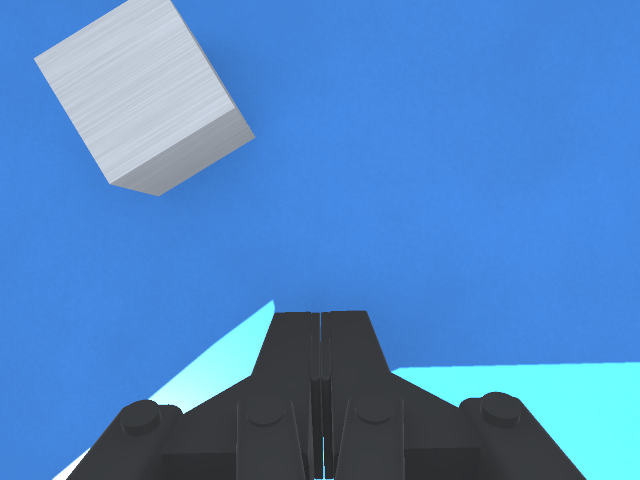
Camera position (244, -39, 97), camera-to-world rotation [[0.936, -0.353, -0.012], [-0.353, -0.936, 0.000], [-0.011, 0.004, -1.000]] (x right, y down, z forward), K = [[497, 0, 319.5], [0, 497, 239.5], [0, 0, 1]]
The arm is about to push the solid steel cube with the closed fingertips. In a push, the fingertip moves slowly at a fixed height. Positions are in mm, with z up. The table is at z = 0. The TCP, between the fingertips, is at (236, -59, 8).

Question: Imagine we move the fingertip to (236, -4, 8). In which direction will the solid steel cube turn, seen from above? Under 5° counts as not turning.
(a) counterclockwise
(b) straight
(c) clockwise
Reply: a

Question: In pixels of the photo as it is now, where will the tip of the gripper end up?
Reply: (216, 73)
